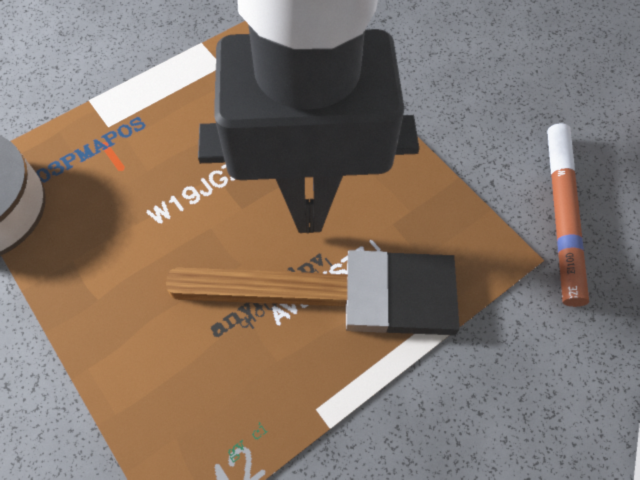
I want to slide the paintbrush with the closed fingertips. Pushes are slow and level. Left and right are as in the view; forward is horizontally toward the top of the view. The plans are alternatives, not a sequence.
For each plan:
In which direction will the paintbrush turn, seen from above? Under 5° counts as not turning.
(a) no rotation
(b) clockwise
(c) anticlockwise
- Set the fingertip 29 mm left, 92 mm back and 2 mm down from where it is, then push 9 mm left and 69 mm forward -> b
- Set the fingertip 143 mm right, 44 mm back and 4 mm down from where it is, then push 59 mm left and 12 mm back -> a
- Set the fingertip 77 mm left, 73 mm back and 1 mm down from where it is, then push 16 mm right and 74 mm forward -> b
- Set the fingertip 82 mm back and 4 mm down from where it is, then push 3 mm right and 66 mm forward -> b
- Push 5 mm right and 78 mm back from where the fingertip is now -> c
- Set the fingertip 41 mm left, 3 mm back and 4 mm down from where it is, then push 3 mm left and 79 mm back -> c
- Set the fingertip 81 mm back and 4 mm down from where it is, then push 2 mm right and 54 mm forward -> b
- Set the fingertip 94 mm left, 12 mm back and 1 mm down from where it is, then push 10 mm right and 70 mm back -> c
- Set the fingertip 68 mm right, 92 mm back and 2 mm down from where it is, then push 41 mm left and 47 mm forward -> c
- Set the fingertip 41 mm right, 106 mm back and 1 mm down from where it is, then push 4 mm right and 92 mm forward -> c
